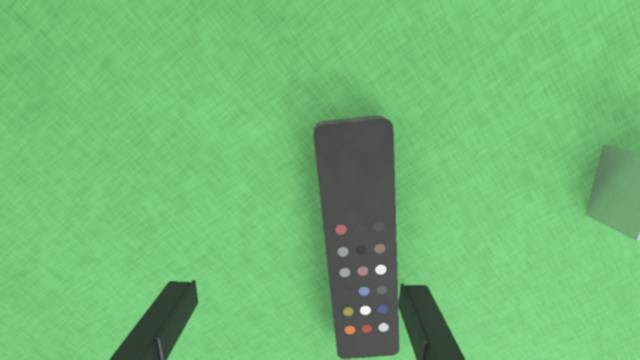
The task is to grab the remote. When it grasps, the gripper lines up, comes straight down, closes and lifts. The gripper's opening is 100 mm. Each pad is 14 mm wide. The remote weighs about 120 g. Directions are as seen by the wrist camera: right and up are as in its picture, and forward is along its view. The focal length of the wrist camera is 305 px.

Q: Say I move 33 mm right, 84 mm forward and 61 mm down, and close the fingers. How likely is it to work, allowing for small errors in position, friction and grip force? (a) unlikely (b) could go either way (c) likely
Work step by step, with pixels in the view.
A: Open fingertips: (284, 330) and (414, 332)
Their height above the table: 6 mm
Way in: clear.
The fingers overlap it by 13 mm from their tips.
Width at the pads: 46 mm
Once gripped, the pads press on it head-on.
Weight: about 120 g
Center of mass: (360, 248), 76 mm horizontally from the middle of where it's gripped
The pads can hold that.
Answer: c

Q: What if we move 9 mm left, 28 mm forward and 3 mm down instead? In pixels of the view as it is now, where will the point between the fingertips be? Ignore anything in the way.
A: (286, 280)

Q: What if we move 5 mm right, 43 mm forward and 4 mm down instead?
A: (310, 273)
